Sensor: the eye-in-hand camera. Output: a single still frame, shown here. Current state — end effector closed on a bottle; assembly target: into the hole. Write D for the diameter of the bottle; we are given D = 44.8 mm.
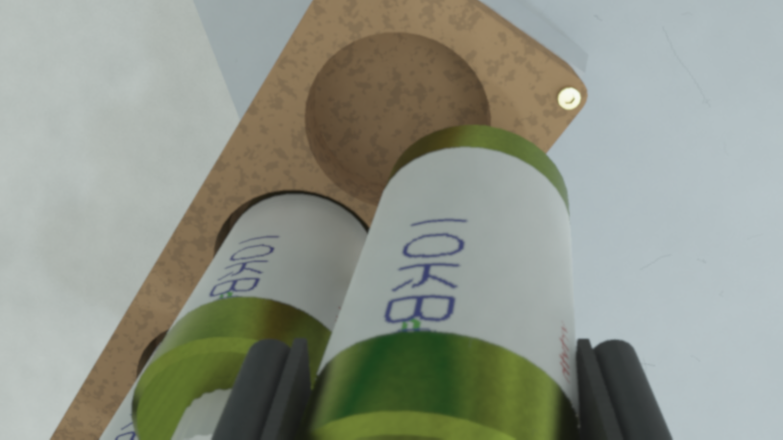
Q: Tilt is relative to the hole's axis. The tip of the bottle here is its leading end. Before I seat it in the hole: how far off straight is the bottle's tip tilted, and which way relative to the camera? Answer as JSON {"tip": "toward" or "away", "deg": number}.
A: {"tip": "toward", "deg": 11}
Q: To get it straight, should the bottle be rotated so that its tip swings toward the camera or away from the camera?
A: Away from the camera
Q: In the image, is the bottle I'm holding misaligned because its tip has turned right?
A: Yes
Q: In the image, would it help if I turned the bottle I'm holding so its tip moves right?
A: No
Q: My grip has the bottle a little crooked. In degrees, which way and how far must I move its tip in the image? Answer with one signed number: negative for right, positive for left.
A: 7°
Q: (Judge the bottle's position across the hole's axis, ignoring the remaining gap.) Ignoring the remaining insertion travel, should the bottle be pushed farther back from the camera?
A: No.
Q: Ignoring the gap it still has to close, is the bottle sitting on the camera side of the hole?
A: No
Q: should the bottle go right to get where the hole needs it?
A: no
